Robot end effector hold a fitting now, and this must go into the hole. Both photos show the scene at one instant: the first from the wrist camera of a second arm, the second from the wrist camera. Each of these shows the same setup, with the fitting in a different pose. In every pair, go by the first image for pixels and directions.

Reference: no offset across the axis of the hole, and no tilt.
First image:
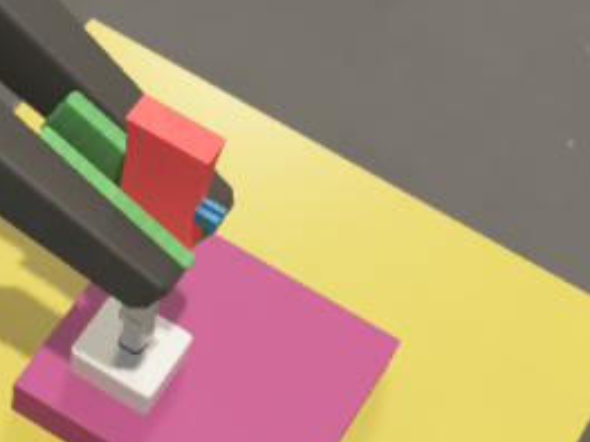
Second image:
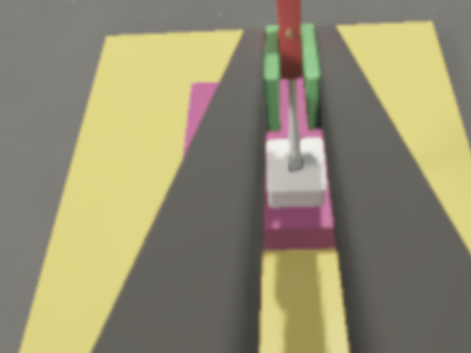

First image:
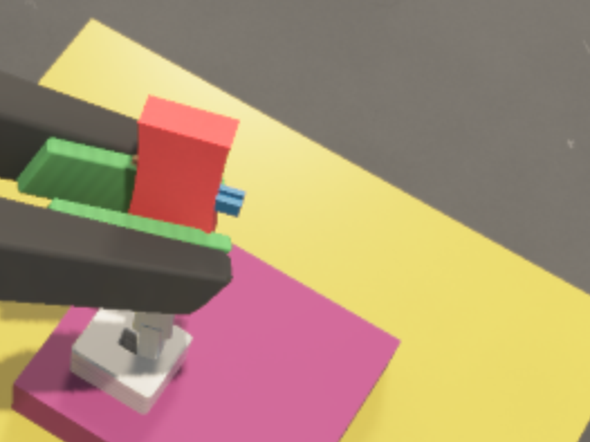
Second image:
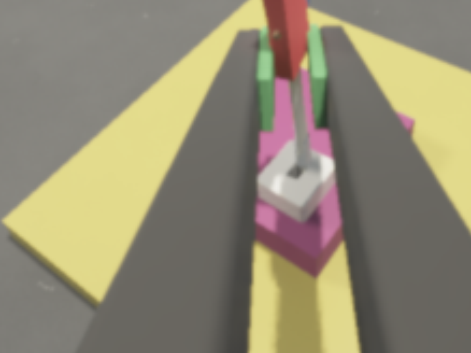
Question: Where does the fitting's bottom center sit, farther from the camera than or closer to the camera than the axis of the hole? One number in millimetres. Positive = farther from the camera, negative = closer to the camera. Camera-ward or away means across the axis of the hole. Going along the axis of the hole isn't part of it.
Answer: -1.3
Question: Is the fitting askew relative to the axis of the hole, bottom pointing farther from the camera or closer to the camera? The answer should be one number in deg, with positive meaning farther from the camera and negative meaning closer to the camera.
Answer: -2
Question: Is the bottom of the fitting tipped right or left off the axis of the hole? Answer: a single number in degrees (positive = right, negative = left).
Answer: +1
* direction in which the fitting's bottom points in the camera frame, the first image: [-0.03, 0.47, 0.88]

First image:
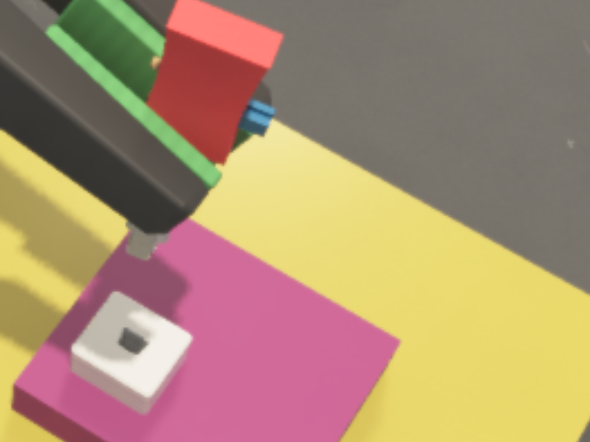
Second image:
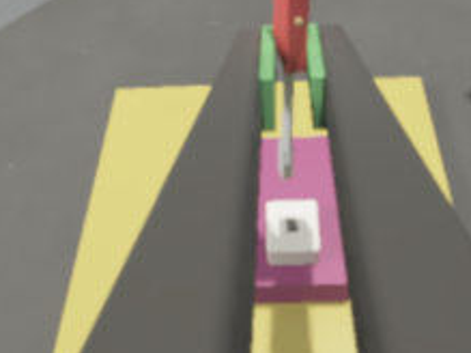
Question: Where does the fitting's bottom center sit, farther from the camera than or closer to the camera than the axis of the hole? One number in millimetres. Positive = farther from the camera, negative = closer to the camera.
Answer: +1.5
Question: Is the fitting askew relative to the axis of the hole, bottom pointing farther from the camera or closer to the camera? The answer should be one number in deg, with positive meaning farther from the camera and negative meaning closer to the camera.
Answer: +6
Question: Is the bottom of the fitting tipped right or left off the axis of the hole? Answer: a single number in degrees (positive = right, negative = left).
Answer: -5
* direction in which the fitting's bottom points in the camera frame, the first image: [-0.11, 0.32, 0.94]

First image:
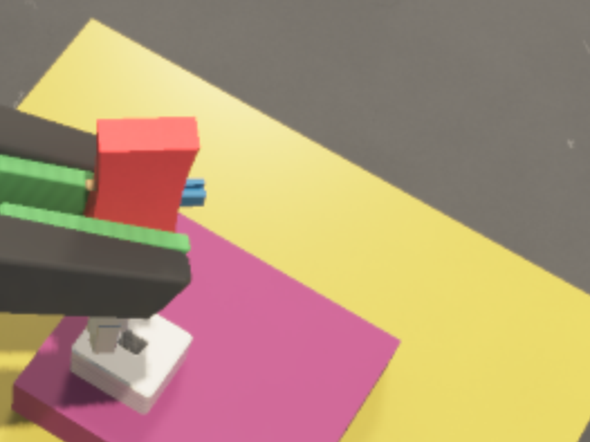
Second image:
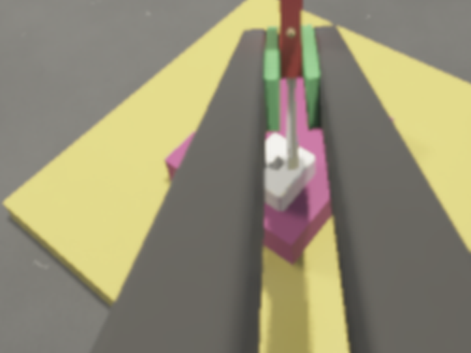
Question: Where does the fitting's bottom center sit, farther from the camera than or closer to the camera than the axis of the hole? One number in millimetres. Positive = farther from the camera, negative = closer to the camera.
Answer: -5.2
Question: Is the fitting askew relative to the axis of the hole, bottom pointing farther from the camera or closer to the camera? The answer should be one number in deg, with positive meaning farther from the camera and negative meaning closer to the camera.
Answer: +1
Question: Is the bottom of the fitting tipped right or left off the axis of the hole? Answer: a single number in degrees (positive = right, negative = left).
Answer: -1
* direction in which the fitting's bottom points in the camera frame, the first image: [-0.06, 0.40, 0.91]

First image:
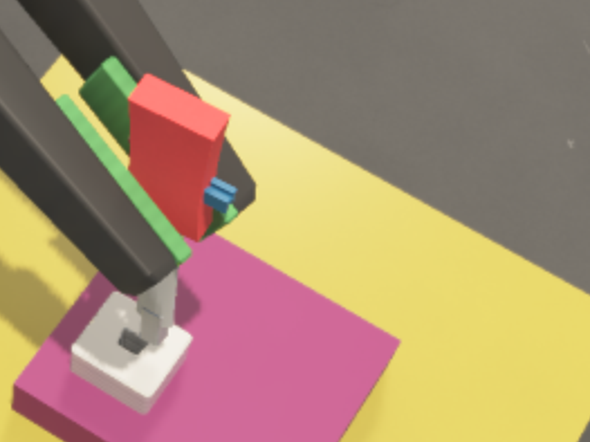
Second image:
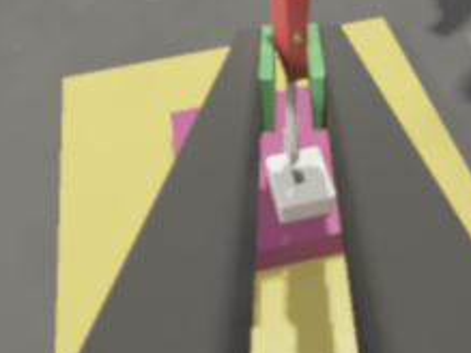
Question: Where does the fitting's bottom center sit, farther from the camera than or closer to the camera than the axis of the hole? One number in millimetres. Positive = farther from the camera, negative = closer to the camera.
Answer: -0.1
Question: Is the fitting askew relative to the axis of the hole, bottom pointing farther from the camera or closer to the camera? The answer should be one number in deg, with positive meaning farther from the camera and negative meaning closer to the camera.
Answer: -1
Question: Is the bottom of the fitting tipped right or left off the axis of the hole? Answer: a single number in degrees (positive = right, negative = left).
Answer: +3
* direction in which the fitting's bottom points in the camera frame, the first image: [0.00, 0.45, 0.89]
